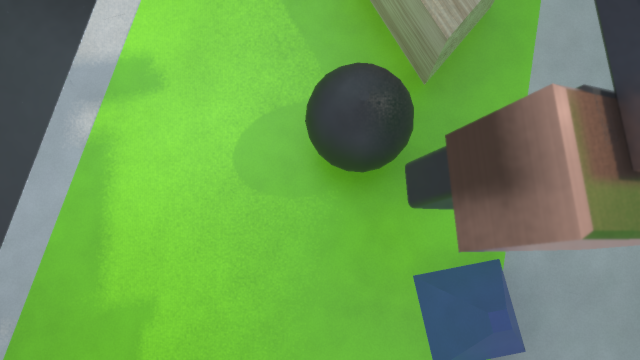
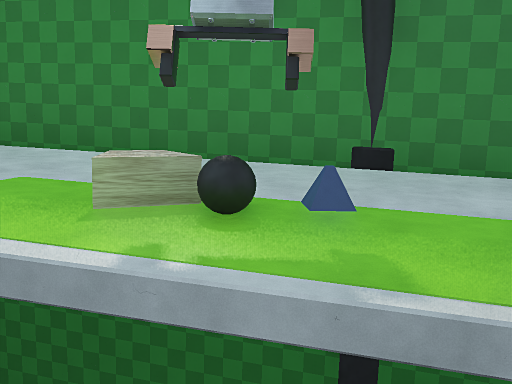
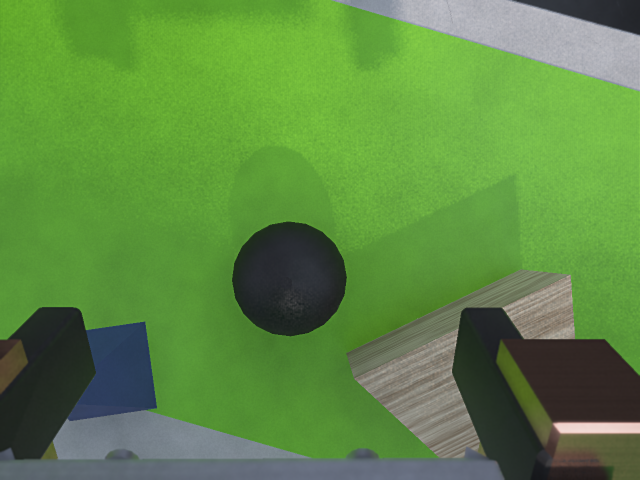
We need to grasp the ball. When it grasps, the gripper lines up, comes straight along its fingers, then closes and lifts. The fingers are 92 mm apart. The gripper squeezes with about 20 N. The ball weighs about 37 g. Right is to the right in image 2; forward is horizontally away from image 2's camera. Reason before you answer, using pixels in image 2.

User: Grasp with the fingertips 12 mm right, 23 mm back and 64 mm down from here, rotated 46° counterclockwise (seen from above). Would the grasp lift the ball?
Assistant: Open fingertips: (195, 168) and (281, 161)
Their height above the table: 43 mm
Way in: clear.
The fingers overlap it by 11 mm from their tips.
They meet a corner or a slope.
That's too steep for friction to hold.
Answer: No
